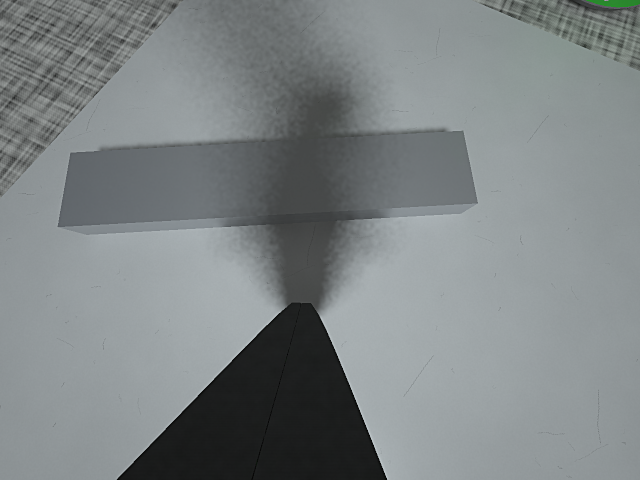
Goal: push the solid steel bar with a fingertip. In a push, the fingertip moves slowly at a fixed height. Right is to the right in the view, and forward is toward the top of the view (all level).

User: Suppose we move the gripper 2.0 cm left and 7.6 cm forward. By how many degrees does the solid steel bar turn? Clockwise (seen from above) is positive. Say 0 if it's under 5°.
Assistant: 0

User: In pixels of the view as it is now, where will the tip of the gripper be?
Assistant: (267, 171)

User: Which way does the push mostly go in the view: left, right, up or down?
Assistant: up

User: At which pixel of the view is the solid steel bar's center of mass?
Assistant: (270, 183)

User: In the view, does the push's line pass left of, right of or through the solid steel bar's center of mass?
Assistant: Through it
